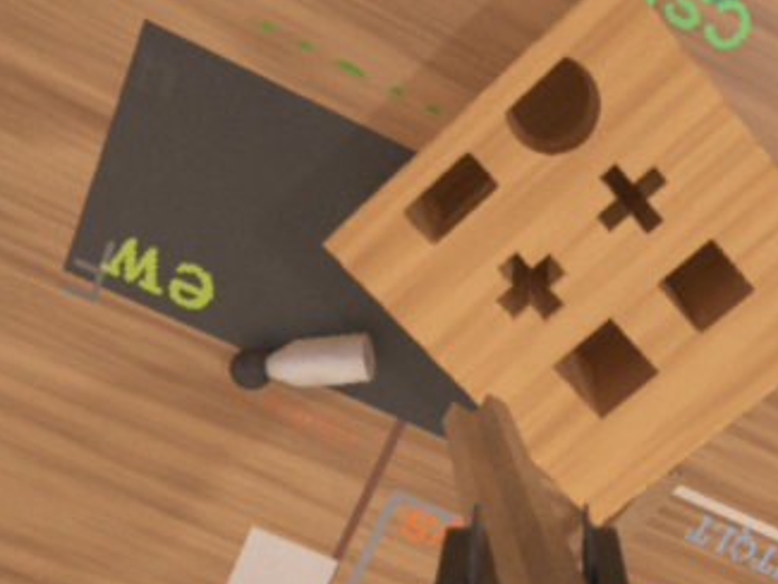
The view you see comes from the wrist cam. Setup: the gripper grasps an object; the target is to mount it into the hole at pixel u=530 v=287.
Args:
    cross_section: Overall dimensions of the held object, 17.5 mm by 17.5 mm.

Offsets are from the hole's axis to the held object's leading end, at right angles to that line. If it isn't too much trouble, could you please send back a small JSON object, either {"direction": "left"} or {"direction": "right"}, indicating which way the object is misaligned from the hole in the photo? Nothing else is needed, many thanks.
{"direction": "left"}

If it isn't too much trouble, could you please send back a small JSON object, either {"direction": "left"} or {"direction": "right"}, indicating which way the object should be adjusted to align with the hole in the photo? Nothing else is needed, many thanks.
{"direction": "right"}

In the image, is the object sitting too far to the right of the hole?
No

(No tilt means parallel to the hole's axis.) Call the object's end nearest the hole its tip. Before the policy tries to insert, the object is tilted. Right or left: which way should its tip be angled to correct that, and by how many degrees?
Right, 8 degrees

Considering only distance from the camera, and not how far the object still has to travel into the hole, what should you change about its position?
Move it closer to the camera

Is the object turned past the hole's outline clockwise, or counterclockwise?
counterclockwise

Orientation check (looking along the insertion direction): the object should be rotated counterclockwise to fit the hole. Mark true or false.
False

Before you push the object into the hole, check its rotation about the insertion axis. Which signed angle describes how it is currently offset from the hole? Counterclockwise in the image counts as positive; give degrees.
+17°

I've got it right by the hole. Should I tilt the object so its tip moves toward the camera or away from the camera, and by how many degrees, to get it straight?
Tip toward the camera, 4°
